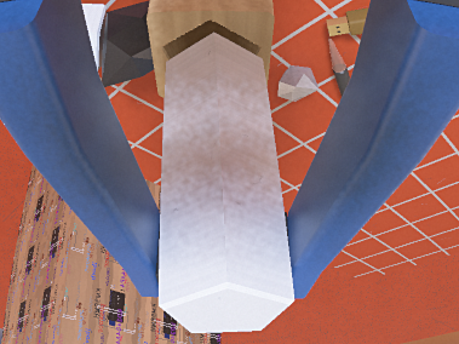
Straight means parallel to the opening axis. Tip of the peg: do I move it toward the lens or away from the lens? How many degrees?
Toward the lens, 4.8°
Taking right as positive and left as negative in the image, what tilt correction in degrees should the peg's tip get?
2.8°
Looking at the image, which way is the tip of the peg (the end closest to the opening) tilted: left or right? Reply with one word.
left
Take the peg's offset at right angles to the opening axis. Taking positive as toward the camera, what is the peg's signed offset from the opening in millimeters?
-1.3 mm
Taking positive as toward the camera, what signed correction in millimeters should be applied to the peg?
+1.3 mm
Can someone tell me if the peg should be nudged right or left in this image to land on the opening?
It should be nudged left.
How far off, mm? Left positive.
-1.5 mm
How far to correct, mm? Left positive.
1.5 mm
